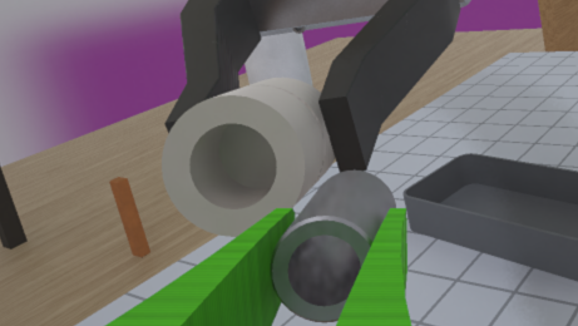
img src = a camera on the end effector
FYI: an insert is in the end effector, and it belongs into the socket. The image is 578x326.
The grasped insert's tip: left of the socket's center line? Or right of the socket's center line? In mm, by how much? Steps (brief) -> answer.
Tip at [354, 212], socket at [233, 166]
Gap along the axis ≈ 0.5 mm
Pushed straight in, it lands at [354, 211]
Its miss has a component of 120.7 px right
Scale that way ≈ 5.18 px/mm
Offset = 120.7 / 5.18 = 23.3 mm
Final answer: right, 23.3 mm
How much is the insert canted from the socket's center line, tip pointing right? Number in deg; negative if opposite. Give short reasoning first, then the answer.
Tip at [354, 212]
20 mm back along its center line: [333, 252]
If it were straight, that would be at [327, 254]
The difference has a component of 5.7 px right
At about 6.25 px/mm, that's 5.7 / 6.25 = 0.9 mm
Its back end leans asin(0.9 / 20) = 3° that way, so its tip points left
Final answer: -3
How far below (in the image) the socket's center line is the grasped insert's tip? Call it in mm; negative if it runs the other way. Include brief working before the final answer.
Tip at [354, 212], socket at [233, 166]
Gap along the axis ≈ 0.5 mm
Pushed straight in, it lands at [354, 211]
Its miss has a component of 44.6 px down in the image
Scale that way ≈ 5.1 px/mm
Offset = 44.6 / 5.1 = 8.7 mm
Final answer: 8.7
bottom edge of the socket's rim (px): [234, 209]
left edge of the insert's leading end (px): [311, 212]
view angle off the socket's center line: 26°
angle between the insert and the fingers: 8°
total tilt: 3°
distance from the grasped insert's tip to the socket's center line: 24.9 mm
